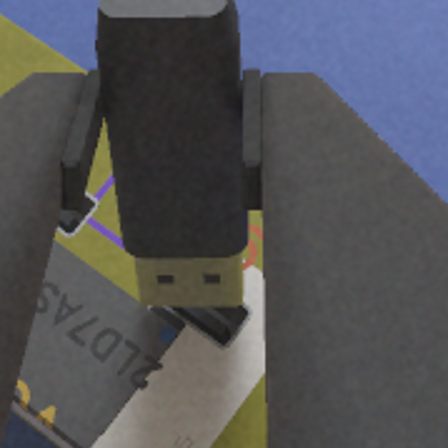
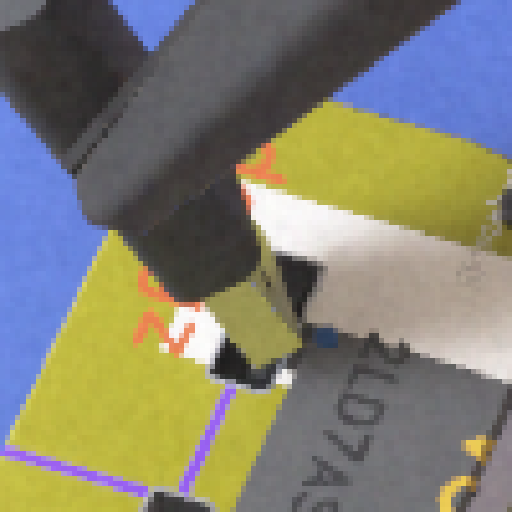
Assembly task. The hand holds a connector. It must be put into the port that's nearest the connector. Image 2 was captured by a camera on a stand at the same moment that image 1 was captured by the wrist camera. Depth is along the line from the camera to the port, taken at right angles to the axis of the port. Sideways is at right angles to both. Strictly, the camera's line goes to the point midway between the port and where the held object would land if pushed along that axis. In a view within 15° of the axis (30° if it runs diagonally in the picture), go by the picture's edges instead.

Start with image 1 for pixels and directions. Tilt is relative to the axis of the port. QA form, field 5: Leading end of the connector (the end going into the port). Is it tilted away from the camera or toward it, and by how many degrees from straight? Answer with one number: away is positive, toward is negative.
-12°
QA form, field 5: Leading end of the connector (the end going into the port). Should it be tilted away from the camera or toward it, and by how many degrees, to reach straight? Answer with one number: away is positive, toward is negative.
12°
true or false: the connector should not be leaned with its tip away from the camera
false
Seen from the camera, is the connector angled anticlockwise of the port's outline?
Yes
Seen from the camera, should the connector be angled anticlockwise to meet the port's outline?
No
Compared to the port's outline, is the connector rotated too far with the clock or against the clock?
against
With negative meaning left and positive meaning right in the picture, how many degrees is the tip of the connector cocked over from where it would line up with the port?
-10°
